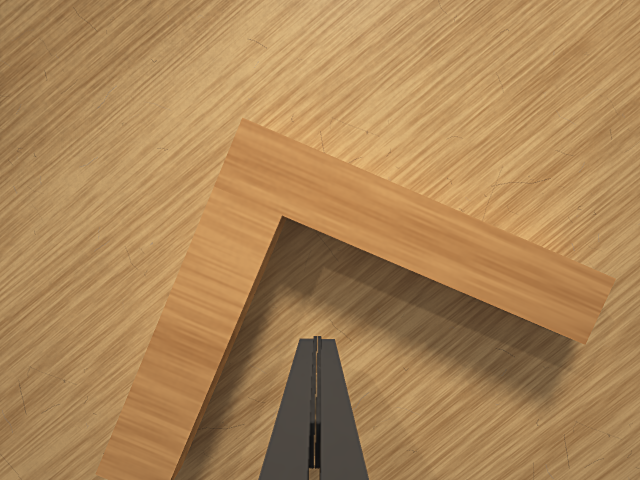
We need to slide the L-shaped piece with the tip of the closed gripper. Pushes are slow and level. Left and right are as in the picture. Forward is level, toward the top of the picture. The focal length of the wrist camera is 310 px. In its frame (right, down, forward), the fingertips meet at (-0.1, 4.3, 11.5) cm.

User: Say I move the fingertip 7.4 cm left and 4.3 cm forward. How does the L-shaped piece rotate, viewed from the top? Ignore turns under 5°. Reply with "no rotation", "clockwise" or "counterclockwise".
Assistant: clockwise

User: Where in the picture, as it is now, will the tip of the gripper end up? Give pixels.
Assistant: (112, 238)

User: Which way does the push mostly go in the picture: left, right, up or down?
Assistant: left

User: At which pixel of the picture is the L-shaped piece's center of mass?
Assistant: (314, 279)

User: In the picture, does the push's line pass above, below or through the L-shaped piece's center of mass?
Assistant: Below it
